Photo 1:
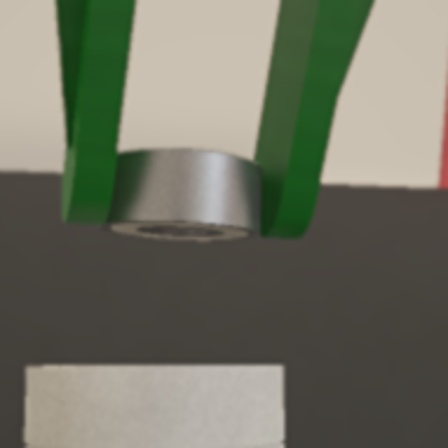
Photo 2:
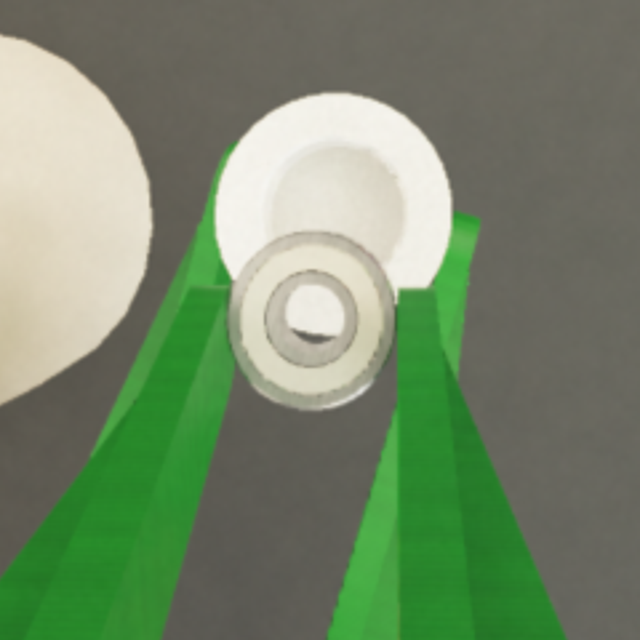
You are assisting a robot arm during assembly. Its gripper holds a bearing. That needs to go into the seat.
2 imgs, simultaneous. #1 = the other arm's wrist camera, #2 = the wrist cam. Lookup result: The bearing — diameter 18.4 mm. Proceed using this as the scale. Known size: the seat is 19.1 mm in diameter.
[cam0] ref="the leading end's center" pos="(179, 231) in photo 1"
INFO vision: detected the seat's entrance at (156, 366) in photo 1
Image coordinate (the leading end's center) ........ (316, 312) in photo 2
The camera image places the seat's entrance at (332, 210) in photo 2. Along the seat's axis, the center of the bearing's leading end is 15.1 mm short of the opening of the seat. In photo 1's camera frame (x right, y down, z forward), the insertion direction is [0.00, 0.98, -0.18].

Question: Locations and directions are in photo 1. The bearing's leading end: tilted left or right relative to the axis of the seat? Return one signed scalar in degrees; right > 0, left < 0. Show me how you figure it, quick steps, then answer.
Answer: Leading end at (179, 231)
10 mm back along its center line: (183, 146)
If it were straight, that would be at (180, 146)
The difference has a component of 3.5 px right
At about 8.61 px/mm, that's 3.5 / 8.61 = 0.4 mm
Its back end leans asin(0.4 / 10) = 2° that way, so its leading end points left
Answer: -2

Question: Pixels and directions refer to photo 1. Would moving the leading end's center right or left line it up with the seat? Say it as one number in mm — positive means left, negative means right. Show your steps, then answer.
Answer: Leading end at (179, 231), seat at (156, 366)
Gap along the axis ≈ 15.1 mm
Pushed straight in, it lands at (179, 366)
Its miss has a component of 22.2 px right
Scale that way ≈ 8.48 px/mm
Offset = 22.2 / 8.48 = 2.6 mm
Answer: 2.6

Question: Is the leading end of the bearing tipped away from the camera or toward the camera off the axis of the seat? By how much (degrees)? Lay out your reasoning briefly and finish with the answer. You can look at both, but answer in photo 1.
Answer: If it were straight, the bearing would be seen about 99° from end-on
It's seen about 97° from end-on
Its back end leans 99 - 97 = 2° toward the camera, so its leading end points away from the camera
Answer: 2 degrees away
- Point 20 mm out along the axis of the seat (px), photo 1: (158, 209)
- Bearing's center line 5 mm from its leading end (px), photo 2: (313, 316)
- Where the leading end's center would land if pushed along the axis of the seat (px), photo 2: (329, 307)

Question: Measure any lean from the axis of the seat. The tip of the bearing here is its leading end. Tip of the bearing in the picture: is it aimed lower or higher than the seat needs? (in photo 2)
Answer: higher

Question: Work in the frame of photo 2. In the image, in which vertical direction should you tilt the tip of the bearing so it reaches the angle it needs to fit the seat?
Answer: Down
